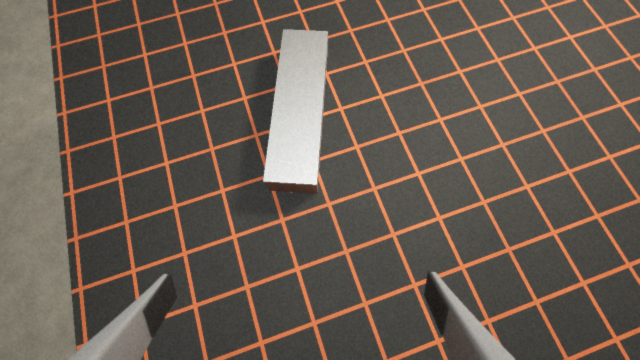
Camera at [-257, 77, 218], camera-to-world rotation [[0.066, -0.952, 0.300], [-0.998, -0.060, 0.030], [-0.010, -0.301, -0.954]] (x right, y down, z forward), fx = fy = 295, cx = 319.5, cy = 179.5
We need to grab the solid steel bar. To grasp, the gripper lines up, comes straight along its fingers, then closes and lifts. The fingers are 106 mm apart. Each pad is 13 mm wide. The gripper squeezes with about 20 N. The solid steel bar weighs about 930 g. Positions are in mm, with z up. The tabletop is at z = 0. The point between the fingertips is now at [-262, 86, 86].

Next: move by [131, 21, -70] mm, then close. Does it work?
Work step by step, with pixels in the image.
Open fingertips: [226, 102] and [361, 100]
Their height above the table: 16 mm
Way in: clear.
The fingers overlap it by 17 mm from their tips.
Width at the pads: 37 mm
Once gripped, the pads press on it head-on.
Weight: about 930 g
Center of mass: [299, 108]
The pads can hold that.
Answer: Yes
